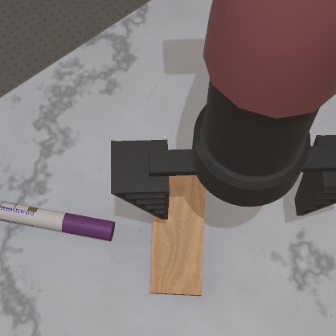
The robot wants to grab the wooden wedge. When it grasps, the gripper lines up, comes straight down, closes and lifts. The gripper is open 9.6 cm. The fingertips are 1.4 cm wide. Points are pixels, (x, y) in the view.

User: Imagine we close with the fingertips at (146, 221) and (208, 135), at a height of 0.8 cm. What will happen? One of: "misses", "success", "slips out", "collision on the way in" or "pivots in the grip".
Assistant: collision on the way in
